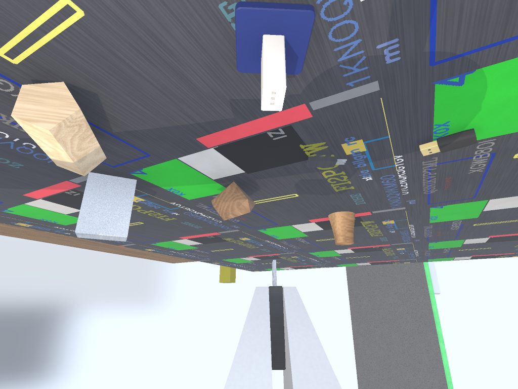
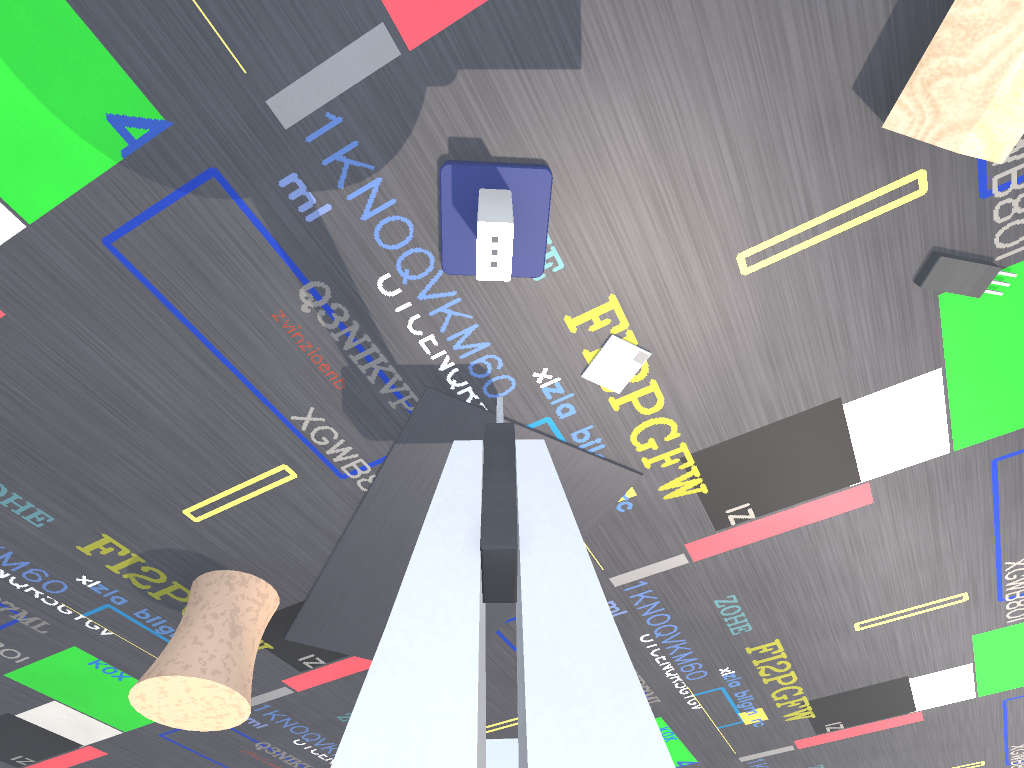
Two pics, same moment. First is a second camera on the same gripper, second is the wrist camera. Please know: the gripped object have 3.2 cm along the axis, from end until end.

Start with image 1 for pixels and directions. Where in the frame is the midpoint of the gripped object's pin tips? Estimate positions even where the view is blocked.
(273, 261)
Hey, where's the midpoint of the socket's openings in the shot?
(273, 98)
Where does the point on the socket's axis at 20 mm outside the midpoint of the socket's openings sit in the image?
(273, 138)
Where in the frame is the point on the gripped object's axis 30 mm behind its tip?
(276, 358)
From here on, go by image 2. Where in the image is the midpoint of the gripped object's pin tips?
(500, 415)
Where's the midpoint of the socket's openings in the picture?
(494, 252)
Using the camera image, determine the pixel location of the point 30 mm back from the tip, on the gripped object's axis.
(499, 563)
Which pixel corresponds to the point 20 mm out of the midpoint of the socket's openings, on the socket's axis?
(494, 285)
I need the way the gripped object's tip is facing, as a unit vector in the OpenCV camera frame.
[-0.01, -0.58, 0.81]
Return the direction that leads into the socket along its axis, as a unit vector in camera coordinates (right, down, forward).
[-0.03, -0.58, 0.81]
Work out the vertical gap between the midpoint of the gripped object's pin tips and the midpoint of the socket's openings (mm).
69.7 mm
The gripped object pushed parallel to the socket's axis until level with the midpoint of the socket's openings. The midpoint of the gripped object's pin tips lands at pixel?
(497, 252)
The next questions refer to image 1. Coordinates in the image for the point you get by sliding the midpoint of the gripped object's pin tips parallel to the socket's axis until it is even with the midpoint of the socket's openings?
(271, 98)
